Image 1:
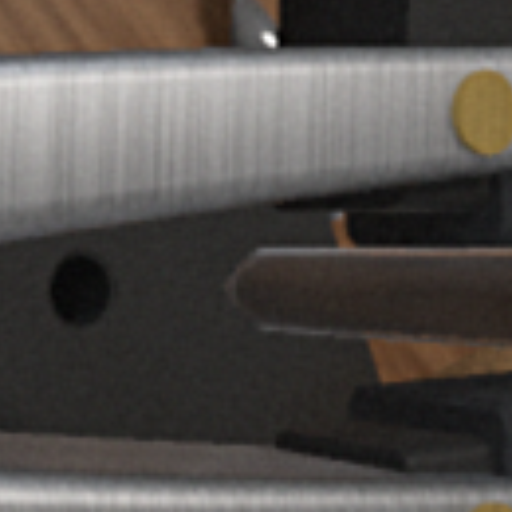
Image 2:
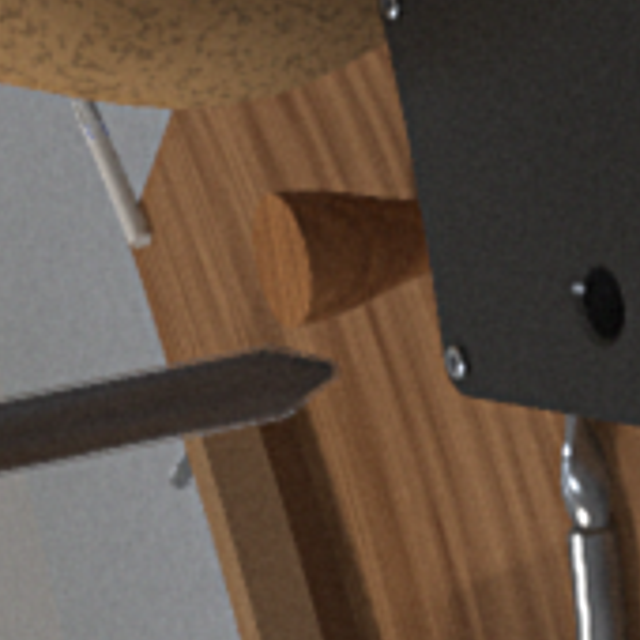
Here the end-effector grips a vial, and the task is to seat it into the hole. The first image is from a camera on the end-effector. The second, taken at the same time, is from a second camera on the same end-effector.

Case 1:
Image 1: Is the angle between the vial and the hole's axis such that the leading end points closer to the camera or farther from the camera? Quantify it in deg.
0 degrees
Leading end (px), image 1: (231, 287)
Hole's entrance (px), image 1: (83, 291)
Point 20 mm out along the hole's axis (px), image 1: (150, 295)
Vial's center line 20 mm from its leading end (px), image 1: (333, 291)
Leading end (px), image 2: (335, 368)
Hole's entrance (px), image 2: (598, 304)
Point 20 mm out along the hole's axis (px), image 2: (476, 329)
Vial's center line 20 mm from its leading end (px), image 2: (180, 400)
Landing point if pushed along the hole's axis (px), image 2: (597, 313)
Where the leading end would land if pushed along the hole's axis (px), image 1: (83, 281)

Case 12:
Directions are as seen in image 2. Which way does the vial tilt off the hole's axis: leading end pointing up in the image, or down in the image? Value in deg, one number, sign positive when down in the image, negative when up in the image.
0
